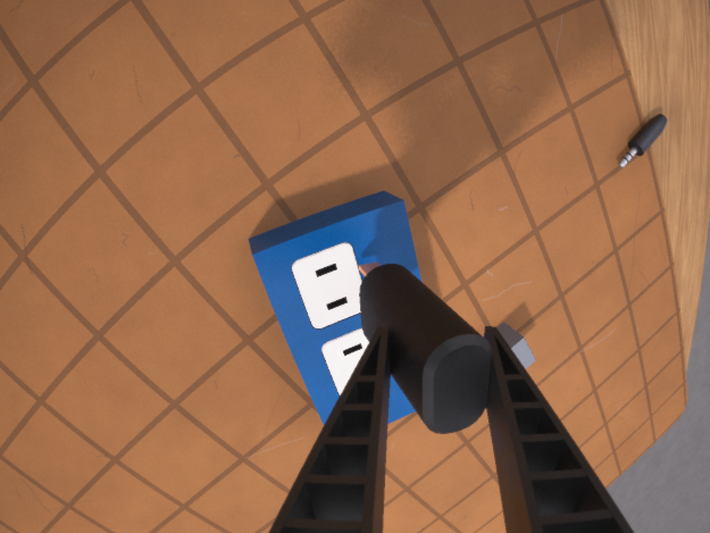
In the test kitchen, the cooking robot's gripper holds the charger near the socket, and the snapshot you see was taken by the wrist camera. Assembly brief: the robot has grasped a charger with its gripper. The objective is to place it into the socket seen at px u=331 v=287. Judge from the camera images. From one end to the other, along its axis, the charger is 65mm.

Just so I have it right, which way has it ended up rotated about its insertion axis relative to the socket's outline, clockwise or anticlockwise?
Clockwise

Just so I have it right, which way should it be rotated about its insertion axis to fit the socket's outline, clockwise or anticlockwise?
Anticlockwise

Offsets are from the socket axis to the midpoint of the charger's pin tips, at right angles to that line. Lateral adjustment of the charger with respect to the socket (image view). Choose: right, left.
Left

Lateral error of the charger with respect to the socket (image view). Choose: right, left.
Right

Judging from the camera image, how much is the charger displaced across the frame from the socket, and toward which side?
11.8 mm toward the right
